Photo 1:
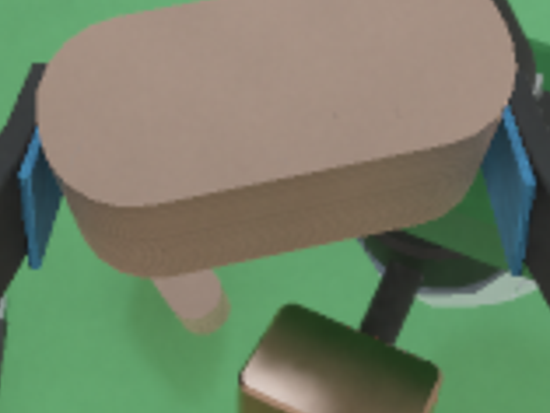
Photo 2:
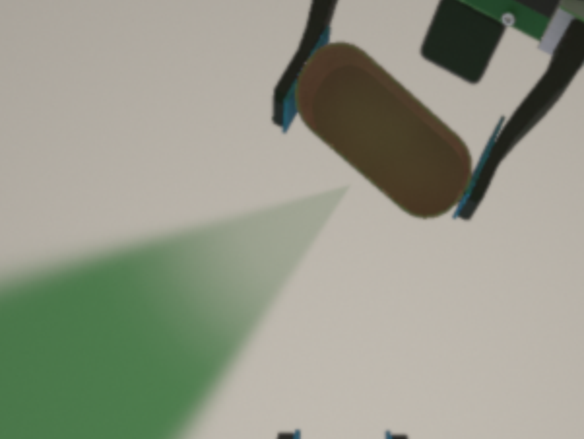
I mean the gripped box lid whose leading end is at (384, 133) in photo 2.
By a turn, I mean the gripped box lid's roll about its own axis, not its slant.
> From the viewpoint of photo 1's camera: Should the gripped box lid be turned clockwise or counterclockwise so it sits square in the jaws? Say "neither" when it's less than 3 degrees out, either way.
Clockwise
